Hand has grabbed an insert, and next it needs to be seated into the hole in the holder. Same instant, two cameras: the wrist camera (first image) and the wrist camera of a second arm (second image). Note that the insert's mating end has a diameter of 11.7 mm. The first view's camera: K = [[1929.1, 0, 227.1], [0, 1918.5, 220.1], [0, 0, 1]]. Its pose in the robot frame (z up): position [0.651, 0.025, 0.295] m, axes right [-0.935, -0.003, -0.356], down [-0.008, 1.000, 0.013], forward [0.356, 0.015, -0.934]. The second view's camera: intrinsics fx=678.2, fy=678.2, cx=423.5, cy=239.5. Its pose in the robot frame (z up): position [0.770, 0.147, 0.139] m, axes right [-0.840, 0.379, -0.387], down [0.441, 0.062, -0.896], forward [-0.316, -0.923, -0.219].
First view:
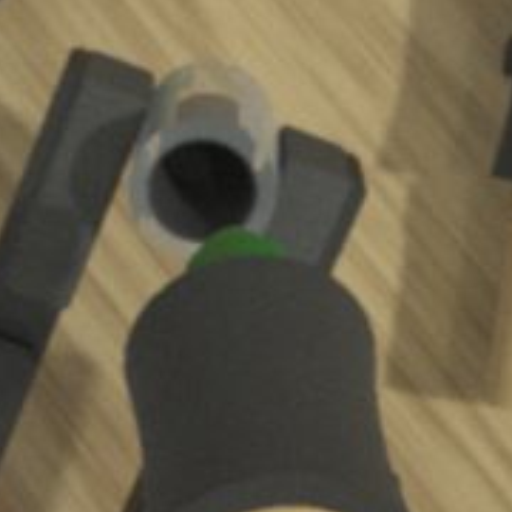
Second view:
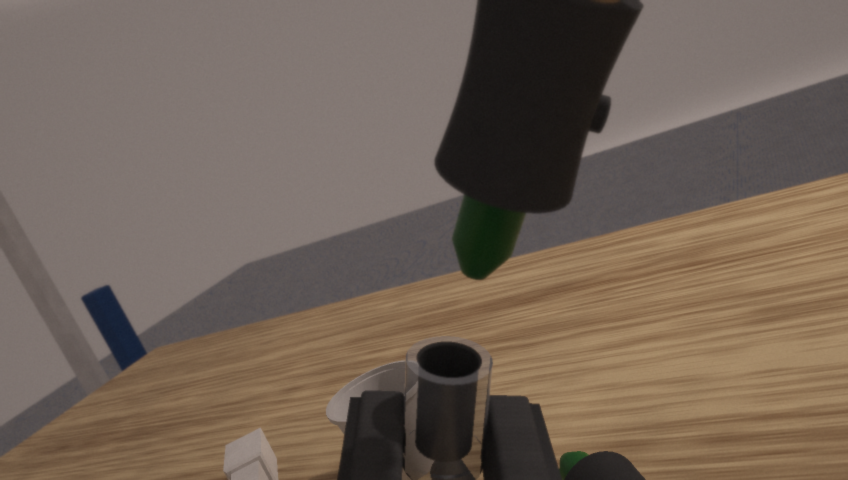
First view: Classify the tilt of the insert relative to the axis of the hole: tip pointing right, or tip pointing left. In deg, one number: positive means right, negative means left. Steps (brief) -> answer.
Tip at (233, 248)
30 mm back along its center line: (258, 417)
If it were straight, that would be at (227, 361)
The difference has a component of 35.7 px right
At about 10.7 px/mm, that's 35.7 / 10.7 = 3.3 mm
Its tail end leans asin(3.3 / 30) = 6° that way, so its tip points left
Answer: -6

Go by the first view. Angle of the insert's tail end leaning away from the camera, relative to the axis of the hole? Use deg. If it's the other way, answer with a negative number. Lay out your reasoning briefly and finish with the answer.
If it were straight, the insert would be seen about 21° from end-on
It's seen about 33° from end-on
Its tail end leans 33 - 21 = 12° away from the camera, so its tip points towards the camera
Answer: 12

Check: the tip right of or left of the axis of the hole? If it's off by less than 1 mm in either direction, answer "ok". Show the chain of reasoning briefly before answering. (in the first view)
Tip at (233, 248), hole at (202, 191)
Gap along the axis ≈ 18.9 mm
Pushed straight in, it lands at (236, 191)
Its miss has a component of 34.6 px right
Scale that way ≈ 8.58 px/mm
Offset = 34.6 / 8.58 = 4.0 mm
Answer: right

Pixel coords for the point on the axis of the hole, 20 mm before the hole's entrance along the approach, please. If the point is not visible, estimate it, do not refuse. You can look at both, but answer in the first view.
(195, 251)

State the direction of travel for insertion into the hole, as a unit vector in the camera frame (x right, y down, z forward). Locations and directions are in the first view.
[0.02, -0.34, 0.94]

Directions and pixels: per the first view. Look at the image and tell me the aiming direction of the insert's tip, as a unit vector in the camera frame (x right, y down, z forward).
[-0.07, -0.52, 0.85]

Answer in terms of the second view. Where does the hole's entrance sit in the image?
(449, 358)

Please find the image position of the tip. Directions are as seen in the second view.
(474, 271)

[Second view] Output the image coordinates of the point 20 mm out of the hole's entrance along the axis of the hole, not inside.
(455, 269)

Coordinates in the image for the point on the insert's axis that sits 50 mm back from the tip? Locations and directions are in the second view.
(554, 9)

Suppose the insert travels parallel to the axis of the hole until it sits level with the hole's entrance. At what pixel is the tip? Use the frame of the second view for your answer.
(467, 355)

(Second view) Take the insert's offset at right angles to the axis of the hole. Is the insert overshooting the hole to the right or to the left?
right
